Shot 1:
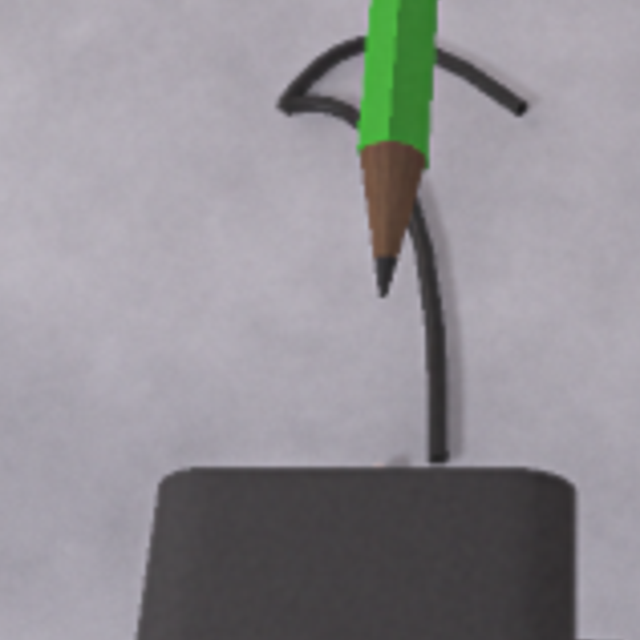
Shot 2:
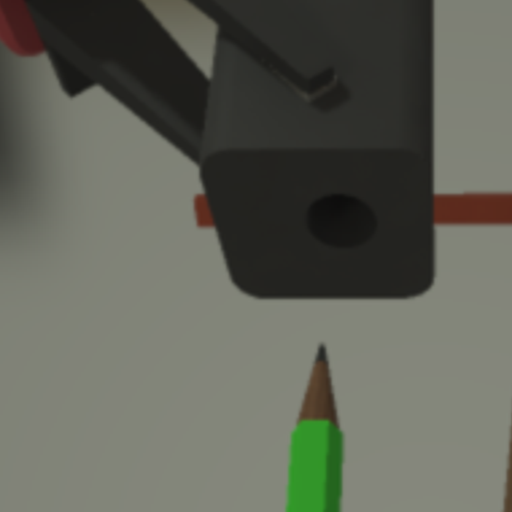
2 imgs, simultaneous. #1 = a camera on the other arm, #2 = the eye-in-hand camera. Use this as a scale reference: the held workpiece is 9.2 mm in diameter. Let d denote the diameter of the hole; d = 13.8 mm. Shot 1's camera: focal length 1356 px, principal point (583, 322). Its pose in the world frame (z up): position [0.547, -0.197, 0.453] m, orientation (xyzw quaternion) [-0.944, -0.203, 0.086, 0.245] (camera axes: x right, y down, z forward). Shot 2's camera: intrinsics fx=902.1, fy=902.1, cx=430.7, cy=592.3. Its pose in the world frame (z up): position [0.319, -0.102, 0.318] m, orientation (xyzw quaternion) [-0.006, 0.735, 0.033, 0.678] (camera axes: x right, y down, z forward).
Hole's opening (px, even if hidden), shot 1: (369, 545)
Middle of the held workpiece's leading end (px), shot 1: (383, 296)
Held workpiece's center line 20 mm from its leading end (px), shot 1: (393, 149)
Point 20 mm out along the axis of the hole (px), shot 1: (381, 374)
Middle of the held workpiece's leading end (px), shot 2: (322, 344)
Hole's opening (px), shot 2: (341, 222)
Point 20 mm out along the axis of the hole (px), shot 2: (337, 306)
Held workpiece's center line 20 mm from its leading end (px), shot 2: (317, 440)
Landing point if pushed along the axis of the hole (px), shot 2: (328, 221)
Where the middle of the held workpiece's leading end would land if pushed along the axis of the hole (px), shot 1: (365, 539)
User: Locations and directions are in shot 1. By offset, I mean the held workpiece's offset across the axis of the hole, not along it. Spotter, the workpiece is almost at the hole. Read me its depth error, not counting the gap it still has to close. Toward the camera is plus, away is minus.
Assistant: +2 mm
